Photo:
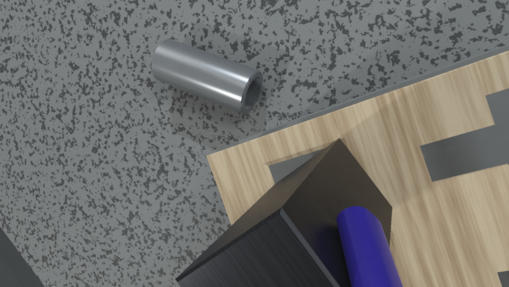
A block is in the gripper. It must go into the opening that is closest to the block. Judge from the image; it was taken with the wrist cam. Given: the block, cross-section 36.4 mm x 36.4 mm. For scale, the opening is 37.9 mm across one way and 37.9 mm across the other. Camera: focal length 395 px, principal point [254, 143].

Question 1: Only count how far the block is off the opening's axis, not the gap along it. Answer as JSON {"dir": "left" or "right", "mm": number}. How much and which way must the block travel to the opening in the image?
{"dir": "left", "mm": 8.4}
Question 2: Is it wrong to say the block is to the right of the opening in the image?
No
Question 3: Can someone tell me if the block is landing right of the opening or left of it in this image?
It's landing right of it.
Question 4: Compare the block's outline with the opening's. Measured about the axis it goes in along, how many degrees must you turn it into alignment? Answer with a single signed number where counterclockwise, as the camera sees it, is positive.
-18 degrees
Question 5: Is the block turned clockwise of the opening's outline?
No.
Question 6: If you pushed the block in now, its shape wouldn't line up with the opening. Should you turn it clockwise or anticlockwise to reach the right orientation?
Turn it clockwise.
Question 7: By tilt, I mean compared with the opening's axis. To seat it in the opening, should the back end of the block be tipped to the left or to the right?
left
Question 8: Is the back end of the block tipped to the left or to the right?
right
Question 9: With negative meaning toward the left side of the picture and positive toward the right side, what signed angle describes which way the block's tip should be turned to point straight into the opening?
+2°
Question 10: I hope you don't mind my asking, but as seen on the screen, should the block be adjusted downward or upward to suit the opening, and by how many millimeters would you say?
Downward, 2.7 mm
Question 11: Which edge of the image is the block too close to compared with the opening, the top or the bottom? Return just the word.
top
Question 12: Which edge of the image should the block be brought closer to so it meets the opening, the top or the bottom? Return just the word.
bottom
